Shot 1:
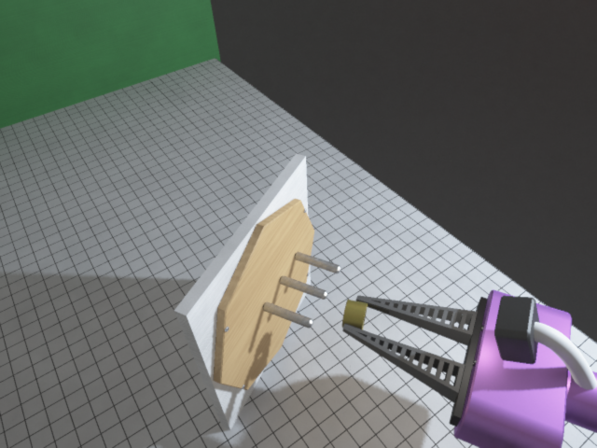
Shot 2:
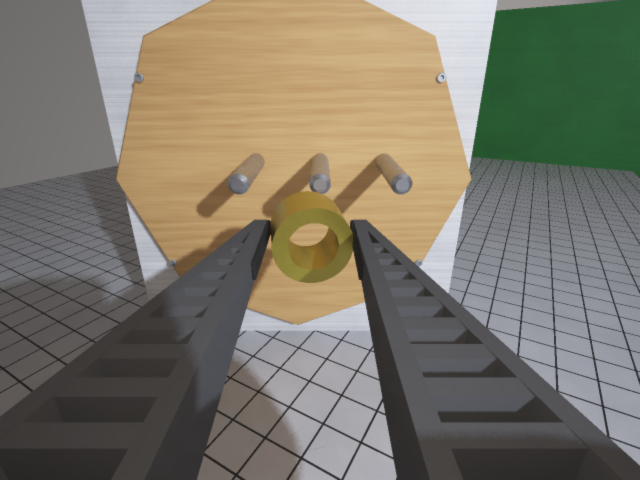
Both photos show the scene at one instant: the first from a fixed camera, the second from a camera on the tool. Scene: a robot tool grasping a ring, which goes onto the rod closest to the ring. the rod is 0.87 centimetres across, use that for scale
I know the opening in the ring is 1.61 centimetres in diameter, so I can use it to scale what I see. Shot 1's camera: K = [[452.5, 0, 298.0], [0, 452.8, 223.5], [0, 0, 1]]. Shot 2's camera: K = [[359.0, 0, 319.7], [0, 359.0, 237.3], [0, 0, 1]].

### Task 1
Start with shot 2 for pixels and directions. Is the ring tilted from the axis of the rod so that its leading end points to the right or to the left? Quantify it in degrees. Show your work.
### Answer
Leading end at (306, 225)
10 mm back along its center line: (310, 236)
If it were straight, that would be at (305, 236)
The difference has a component of 4.7 px to the right
At about 3.01 px/mm, that's 4.7 / 3.01 = 1.6 mm
Its rear end leans asin(1.6 / 10) = 9° that way, so its leading end points to the left
So: 9° left
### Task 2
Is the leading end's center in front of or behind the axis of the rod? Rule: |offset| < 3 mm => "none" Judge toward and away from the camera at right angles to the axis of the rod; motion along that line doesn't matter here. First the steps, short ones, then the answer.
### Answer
Shot 2: leading end at (306, 225), rod at (320, 185)
Shot 1: leading end at (345, 313), rod at (326, 295)
Let g be the gap along the axis, d the offset away from shot 2's camera, and s the offset to the right in shot 2
s ≈ -4.2 mm
In shot 2 it looks 14.3 mm out along the axis: 0.26 g + 0.96 d + 0.05 s = 14.3
In shot 1 it looks 20.6 mm out along the axis: 0.97 g + 0.18 d + 0.14 s = 20.6
Solving: g = 20.0 mm, d = 9.7 mm
So: behind
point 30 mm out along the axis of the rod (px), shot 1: (357, 306)
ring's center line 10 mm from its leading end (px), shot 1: (355, 315)
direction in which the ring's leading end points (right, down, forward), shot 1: [-0.96, -0.18, 0.22]
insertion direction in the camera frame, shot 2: [0.00, -0.40, 0.92]
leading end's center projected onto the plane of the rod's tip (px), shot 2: (308, 207)
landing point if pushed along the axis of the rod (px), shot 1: (324, 305)
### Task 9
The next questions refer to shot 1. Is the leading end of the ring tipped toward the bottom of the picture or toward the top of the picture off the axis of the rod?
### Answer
down
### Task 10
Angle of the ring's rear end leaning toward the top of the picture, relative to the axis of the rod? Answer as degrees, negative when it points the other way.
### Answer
7
